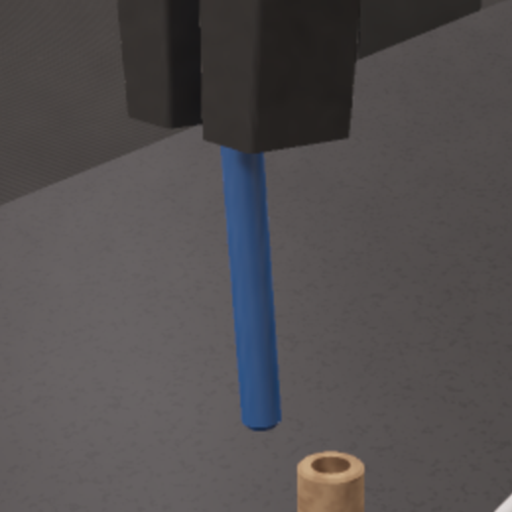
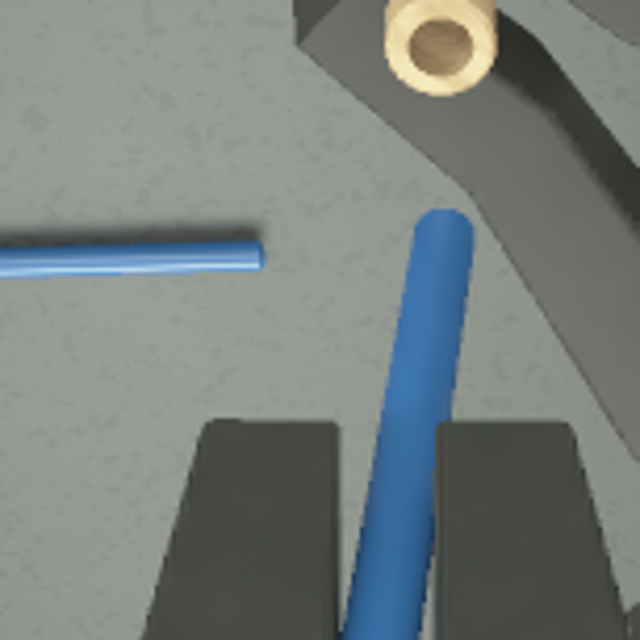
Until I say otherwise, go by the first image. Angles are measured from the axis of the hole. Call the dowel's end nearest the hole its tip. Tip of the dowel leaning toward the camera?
Yes
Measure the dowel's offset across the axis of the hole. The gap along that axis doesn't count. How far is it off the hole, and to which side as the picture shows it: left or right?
7.6 mm to the left
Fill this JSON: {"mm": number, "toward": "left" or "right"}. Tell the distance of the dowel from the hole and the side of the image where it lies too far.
{"mm": 7.6, "toward": "left"}
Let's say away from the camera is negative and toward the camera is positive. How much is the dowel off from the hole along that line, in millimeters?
+6.7 mm
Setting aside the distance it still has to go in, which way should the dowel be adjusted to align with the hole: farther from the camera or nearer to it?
Farther
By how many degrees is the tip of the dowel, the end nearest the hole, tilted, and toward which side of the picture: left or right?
3° to the right
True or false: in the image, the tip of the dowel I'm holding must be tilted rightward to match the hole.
False
